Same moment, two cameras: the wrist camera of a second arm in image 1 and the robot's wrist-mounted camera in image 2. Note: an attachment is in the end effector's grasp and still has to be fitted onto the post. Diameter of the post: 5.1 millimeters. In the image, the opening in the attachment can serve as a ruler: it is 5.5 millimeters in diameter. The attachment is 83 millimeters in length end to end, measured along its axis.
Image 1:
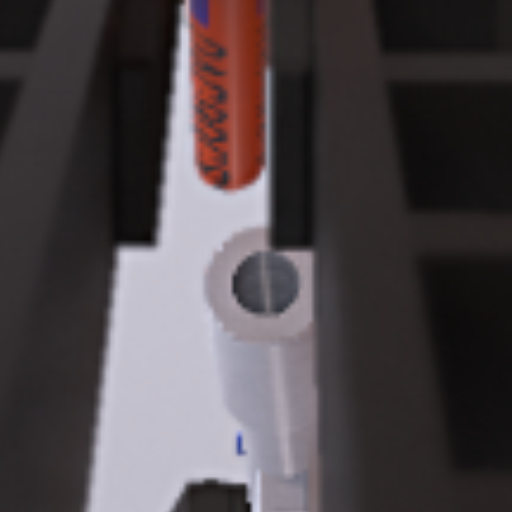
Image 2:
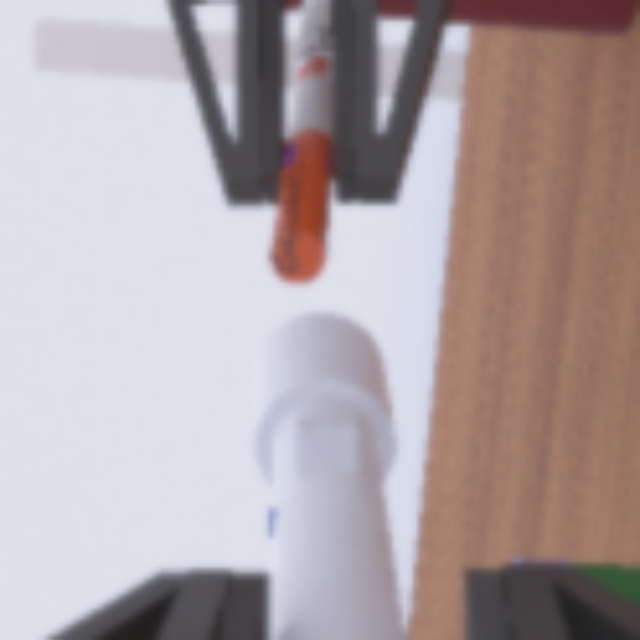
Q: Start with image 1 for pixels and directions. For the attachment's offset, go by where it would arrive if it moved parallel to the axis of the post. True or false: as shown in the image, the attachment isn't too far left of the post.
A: True
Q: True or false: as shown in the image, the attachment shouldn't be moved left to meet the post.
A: False
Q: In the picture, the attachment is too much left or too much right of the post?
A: Too much right
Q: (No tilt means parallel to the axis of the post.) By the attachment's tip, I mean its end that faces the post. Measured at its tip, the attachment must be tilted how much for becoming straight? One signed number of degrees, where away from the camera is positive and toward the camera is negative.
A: -3.5°
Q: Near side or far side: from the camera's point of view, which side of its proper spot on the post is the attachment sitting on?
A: Far side
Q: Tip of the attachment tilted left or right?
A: Left
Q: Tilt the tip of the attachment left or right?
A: Right
